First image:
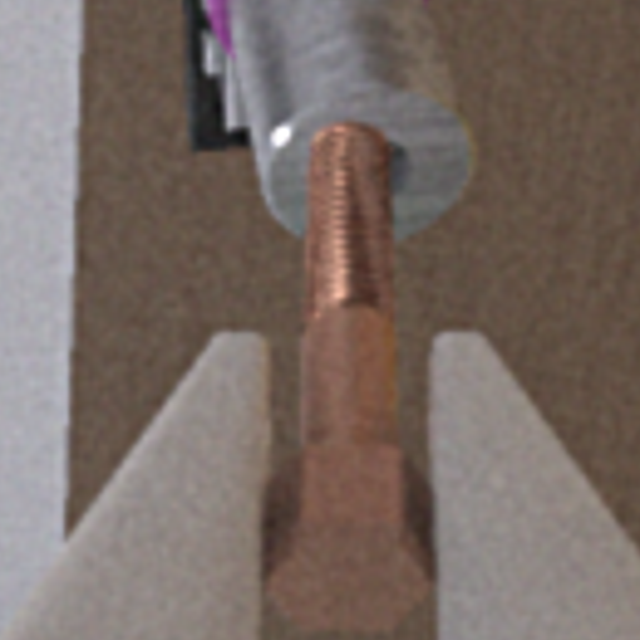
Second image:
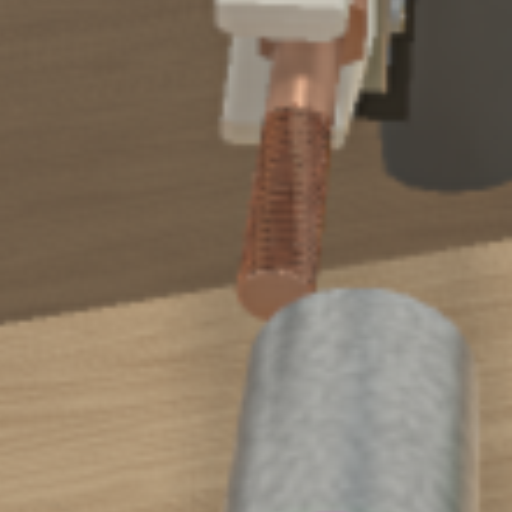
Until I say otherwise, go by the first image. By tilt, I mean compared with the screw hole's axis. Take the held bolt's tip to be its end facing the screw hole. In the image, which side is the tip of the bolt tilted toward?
Right
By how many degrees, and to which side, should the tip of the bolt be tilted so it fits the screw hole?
10° to the left
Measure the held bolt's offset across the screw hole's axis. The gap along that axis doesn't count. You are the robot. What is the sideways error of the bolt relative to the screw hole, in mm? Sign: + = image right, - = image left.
-1.0 mm
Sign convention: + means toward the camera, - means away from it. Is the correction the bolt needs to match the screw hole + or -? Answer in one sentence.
The correction is -.
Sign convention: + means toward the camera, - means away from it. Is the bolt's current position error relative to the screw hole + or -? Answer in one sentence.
The error is +.
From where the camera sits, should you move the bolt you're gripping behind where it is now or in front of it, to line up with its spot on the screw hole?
Behind
